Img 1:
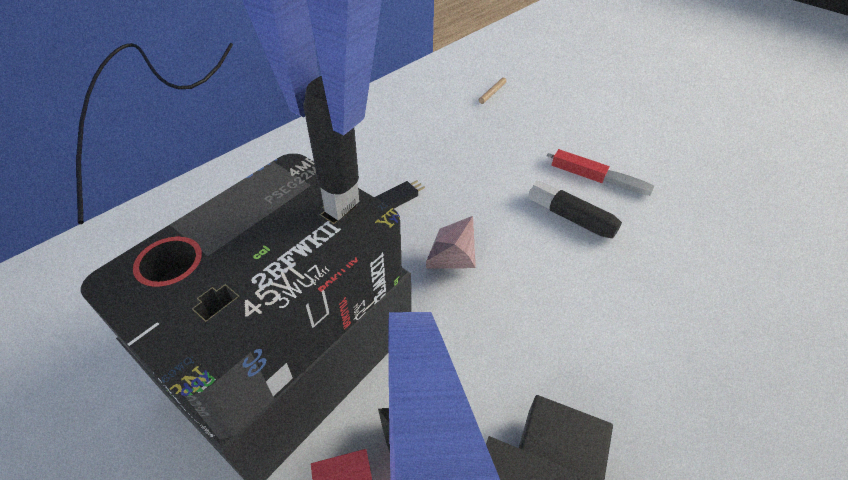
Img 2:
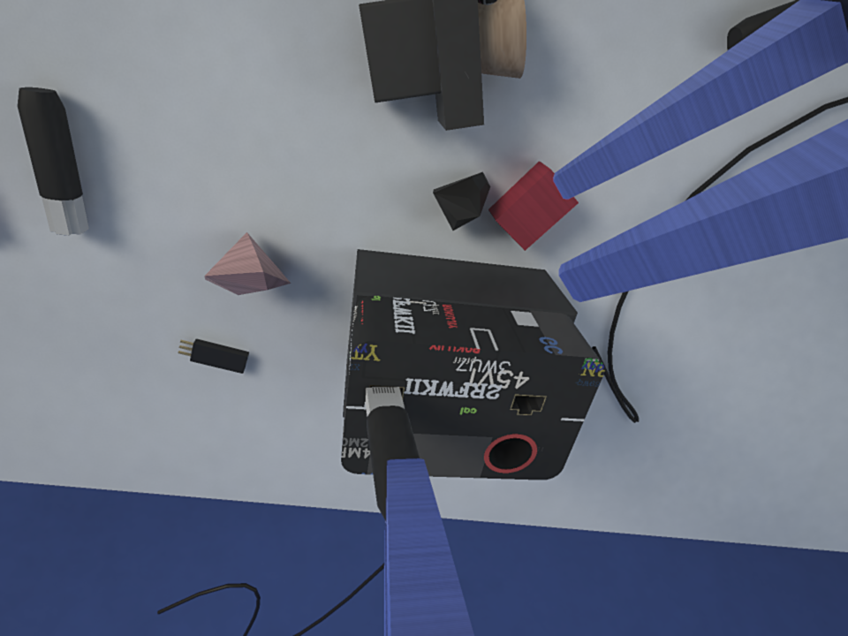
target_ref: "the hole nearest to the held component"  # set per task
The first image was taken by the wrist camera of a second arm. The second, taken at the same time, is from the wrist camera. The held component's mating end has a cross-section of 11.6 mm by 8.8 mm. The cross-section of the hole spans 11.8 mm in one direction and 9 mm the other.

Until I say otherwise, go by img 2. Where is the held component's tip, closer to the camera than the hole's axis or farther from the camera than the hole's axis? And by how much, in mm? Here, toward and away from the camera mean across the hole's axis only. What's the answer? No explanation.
closer, 0.6 mm

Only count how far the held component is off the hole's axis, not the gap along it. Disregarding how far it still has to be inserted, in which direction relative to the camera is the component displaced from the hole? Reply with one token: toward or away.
toward

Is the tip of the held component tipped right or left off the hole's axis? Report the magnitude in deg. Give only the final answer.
left, 5°

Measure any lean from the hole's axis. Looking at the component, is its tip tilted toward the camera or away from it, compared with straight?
away

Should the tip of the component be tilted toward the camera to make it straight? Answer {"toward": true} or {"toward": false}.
{"toward": true}

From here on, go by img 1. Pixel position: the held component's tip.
[342, 206]

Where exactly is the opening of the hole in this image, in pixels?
[338, 210]

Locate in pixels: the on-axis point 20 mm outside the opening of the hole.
[332, 168]

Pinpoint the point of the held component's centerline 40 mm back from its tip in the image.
[331, 125]

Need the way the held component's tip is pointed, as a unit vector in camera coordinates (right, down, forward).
[-0.05, 0.57, 0.82]

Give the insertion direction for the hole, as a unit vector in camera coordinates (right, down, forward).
[-0.01, 0.67, 0.74]

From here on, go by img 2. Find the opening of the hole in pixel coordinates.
[386, 394]

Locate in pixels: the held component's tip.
[382, 394]

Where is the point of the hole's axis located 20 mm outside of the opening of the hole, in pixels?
[387, 434]

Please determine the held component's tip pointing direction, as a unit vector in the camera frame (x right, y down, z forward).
[-0.19, -0.41, 0.89]

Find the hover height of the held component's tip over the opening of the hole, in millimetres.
0.9 mm

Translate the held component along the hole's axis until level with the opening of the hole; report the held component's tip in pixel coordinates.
[382, 393]

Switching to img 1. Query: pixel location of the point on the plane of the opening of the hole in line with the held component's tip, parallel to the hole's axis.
[342, 208]
